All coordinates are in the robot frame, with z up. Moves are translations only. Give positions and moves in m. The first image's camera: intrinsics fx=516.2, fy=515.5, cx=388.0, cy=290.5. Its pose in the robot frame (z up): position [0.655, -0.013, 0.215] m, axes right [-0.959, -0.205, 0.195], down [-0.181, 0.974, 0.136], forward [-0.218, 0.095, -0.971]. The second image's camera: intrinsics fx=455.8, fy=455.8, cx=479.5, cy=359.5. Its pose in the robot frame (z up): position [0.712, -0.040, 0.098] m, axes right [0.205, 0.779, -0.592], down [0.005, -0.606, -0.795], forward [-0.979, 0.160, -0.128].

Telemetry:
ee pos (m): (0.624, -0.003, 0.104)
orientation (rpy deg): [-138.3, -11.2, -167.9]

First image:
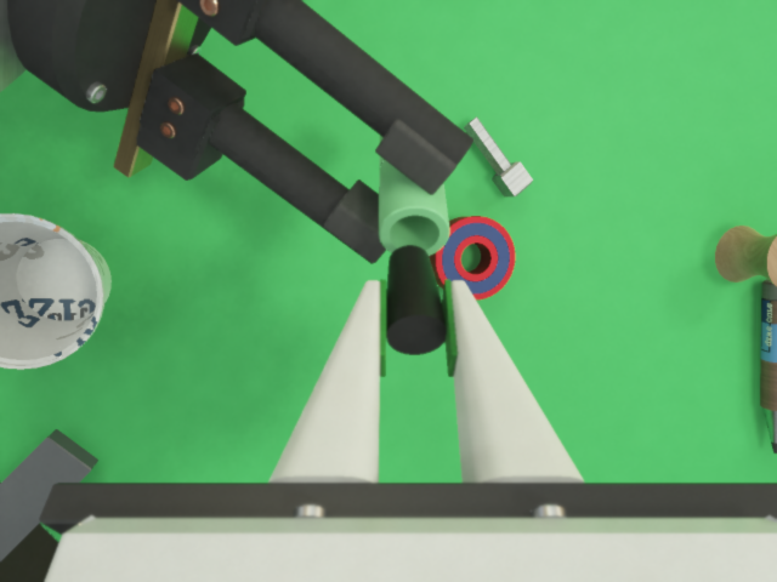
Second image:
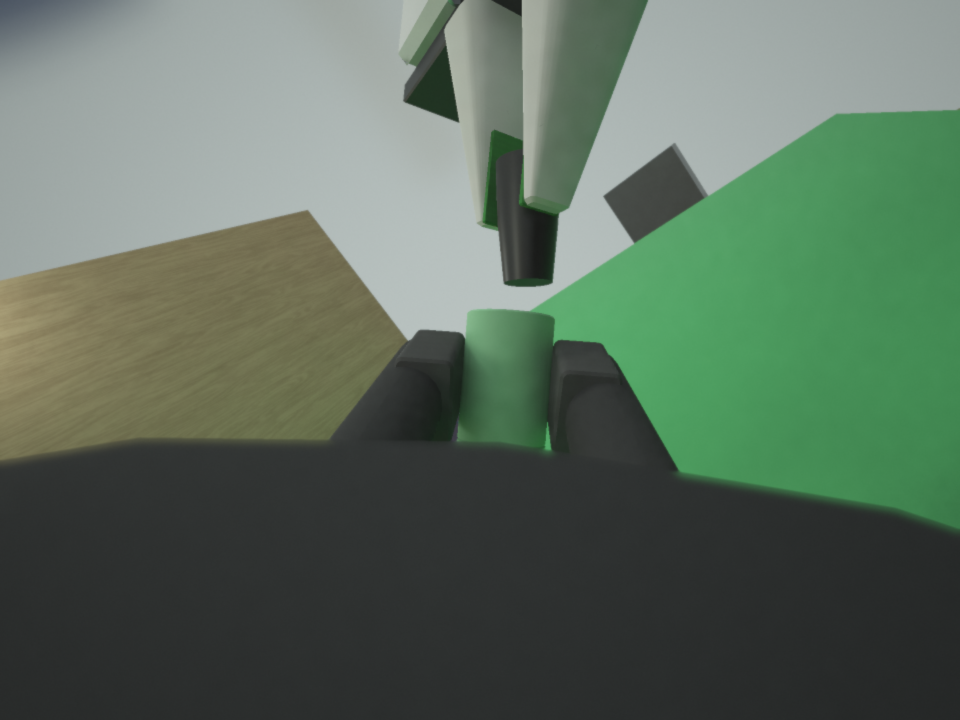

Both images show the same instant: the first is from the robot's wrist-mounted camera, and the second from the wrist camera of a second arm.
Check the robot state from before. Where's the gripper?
(0.624, -0.003, 0.104)

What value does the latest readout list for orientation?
[-138.3, -11.2, -167.9]
